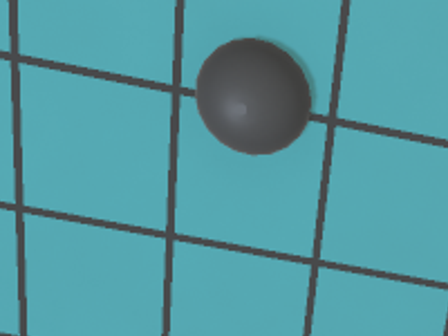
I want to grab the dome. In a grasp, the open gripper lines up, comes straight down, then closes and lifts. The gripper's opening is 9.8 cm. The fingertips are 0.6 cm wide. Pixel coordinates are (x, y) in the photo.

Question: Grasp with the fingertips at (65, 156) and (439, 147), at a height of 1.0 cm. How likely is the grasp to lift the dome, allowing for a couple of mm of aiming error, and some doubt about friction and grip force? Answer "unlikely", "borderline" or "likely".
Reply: unlikely
